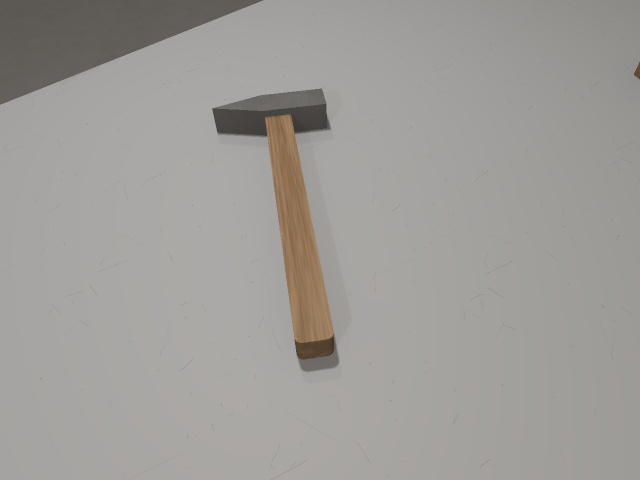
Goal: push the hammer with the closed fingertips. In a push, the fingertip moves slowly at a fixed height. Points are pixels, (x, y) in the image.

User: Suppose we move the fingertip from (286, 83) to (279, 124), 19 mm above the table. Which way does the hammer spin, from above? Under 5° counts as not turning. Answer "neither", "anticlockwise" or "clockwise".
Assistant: neither
